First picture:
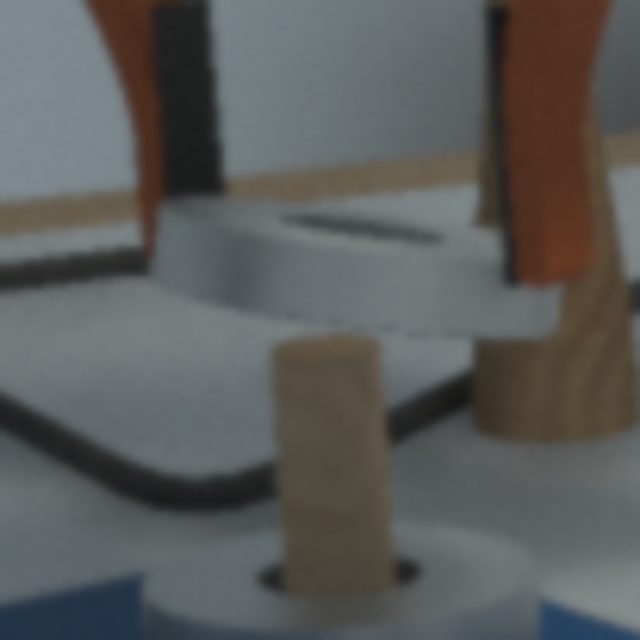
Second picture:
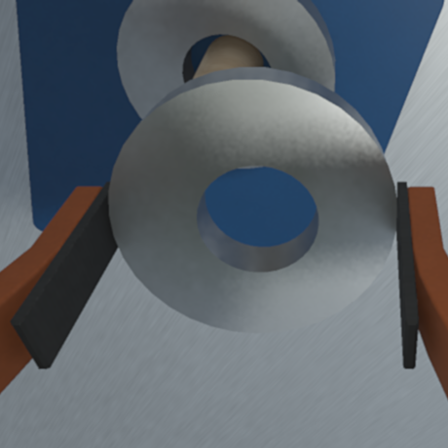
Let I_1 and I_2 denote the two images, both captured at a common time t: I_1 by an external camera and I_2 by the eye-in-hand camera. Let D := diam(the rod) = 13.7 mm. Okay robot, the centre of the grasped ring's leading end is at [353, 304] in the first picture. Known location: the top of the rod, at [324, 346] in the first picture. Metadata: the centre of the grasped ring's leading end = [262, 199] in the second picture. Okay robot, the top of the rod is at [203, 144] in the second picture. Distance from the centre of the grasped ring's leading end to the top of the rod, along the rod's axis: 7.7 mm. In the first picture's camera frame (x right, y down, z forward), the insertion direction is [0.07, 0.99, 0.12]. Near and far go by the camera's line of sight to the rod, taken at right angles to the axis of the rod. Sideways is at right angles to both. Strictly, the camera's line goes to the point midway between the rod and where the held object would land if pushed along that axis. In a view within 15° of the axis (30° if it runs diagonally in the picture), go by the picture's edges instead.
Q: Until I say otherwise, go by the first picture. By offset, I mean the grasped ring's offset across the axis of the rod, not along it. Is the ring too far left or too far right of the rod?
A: right

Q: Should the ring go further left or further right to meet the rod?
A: left

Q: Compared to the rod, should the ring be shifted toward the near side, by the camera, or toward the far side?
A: Toward the far side, 12.7 mm.

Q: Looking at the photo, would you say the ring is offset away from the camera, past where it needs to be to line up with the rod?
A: No

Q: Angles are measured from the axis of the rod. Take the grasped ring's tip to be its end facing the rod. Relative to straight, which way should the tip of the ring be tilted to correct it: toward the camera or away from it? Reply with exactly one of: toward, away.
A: away

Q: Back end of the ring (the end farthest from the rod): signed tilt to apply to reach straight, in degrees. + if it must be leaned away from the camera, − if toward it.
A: -6°

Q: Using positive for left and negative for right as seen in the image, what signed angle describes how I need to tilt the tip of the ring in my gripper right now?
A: -11°

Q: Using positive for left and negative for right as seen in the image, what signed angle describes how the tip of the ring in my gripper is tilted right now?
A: 11°
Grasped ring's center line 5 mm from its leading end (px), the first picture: [358, 263]
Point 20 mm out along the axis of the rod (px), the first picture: [314, 186]
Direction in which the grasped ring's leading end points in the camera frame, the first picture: [-0.12, 0.99, 0.03]
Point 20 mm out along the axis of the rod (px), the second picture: [178, 208]
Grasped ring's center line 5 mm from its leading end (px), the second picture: [260, 211]
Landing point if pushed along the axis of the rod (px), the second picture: [266, 176]
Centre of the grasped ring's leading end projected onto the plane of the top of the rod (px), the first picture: [357, 367]

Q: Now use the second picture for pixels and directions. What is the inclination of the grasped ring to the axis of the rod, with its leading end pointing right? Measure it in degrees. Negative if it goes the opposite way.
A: 0

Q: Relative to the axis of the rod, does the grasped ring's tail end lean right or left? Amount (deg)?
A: 0°

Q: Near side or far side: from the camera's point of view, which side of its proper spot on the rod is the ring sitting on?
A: Far side

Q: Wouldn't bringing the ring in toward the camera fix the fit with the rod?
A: Yes

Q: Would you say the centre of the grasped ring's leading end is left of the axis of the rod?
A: No

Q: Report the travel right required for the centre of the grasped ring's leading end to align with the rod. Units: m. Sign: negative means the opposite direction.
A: -0.0129
